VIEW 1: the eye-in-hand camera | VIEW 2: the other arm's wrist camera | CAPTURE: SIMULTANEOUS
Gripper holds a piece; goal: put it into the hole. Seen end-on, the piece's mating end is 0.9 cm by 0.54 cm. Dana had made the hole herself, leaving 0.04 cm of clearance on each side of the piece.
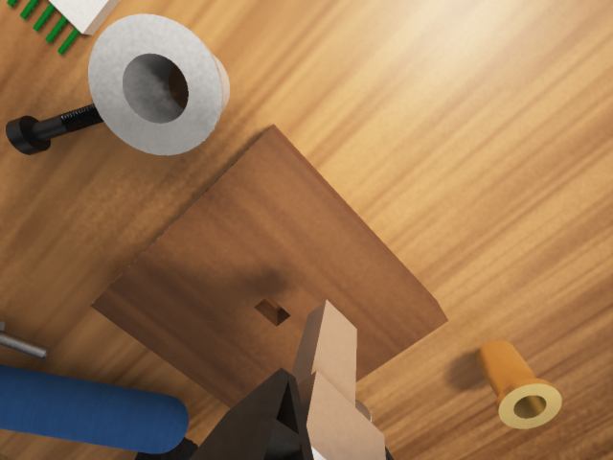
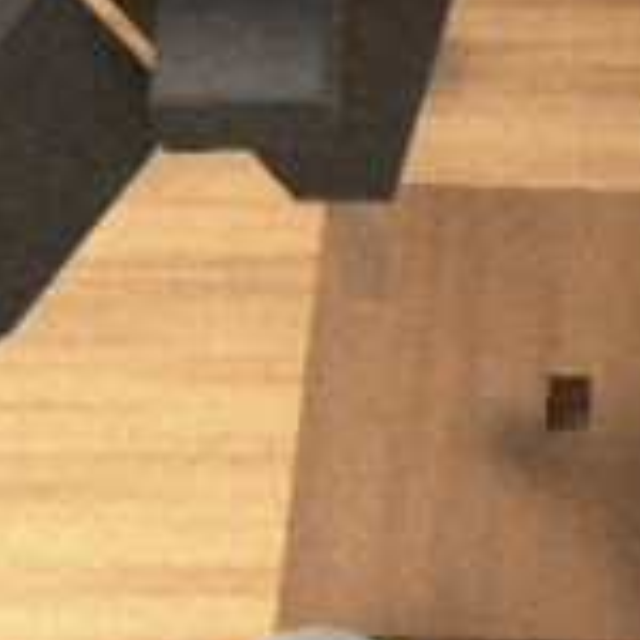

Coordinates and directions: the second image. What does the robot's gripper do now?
Swing the piece's back end 11° away from the camera, pivoting on its tip. Twist it 3° clockwise, as seen from its back end. Shift the piece 24.7 mm right. Then slide it straight in.
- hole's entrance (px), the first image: (272, 311)
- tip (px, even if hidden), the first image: (332, 320)
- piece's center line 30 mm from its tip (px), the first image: (315, 436)
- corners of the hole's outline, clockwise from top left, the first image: (253, 307), (268, 295), (290, 315), (276, 326)
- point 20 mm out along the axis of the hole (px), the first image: (265, 358)
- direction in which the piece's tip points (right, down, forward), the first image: [0.14, -0.27, 0.95]
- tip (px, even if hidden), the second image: (367, 267)
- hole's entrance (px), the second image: (568, 402)
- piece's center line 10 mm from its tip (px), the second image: (358, 222)
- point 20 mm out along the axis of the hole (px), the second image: (564, 306)
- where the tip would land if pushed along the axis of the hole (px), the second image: (393, 416)
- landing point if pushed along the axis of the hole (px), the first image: (325, 255)

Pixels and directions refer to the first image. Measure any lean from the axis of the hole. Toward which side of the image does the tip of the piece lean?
Right

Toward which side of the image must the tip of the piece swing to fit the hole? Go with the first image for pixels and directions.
Left

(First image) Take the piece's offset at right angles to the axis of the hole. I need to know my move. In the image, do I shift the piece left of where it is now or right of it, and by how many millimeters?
Left of it, 15.0 mm
